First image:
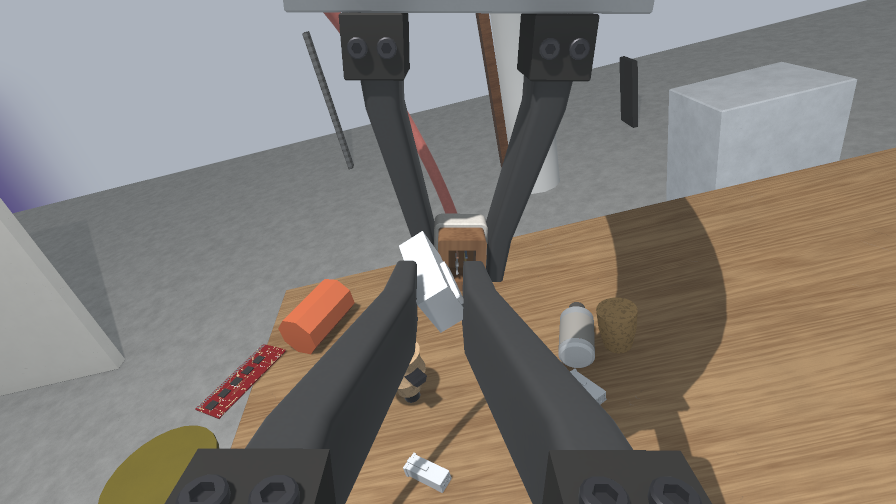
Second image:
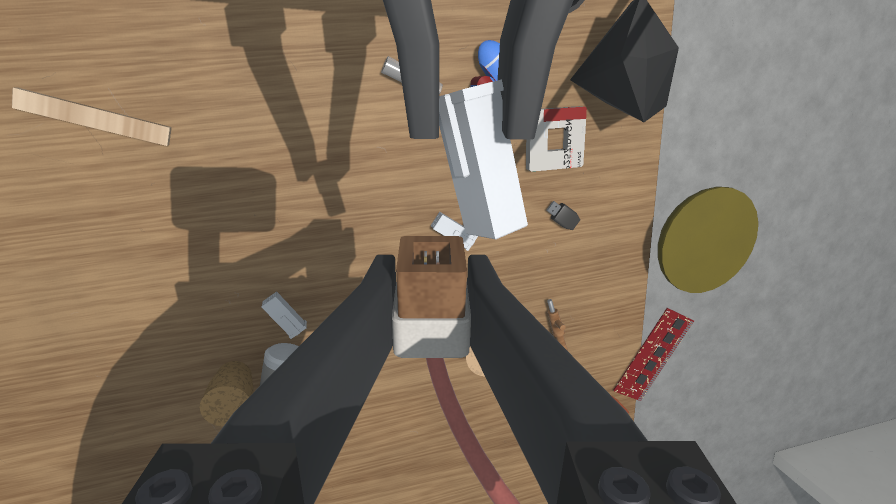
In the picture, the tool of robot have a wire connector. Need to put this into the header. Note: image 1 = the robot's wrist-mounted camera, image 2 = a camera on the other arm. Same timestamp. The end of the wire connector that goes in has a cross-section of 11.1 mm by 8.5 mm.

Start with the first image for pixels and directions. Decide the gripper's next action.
Swing the wire connector's tail end 15° to the left and 11° toward the viewer, pivoting on its leading end. Turn it 31° clockwise, as seen from its tail end. Shift the wire connector 14 mm to the right and 11 mm away from the viewer. Then slide it straight in.
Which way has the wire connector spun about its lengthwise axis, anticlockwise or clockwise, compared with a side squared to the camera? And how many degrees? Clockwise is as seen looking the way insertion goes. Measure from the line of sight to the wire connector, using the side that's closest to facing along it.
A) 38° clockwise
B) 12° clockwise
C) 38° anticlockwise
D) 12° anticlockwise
D
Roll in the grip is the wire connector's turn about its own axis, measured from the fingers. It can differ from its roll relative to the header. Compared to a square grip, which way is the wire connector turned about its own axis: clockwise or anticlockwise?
Anticlockwise
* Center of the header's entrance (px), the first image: (462,266)
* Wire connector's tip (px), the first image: (419,249)
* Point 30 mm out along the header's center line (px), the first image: (466,311)
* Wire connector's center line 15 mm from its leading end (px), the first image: (431,278)
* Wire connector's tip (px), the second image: (496,230)
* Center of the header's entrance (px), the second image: (431,252)
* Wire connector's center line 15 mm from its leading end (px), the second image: (480,161)
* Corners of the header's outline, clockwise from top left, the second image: (413,242), (449,242), (451,264), (411,264)
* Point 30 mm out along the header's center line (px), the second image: (431,128)
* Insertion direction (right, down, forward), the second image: [-0.01, 0.88, 0.48]
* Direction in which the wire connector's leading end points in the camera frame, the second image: [0.25, 0.92, 0.29]
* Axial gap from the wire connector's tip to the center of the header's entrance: 11 mm
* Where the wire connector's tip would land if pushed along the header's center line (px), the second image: (492,274)
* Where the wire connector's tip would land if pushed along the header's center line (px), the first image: (420,237)
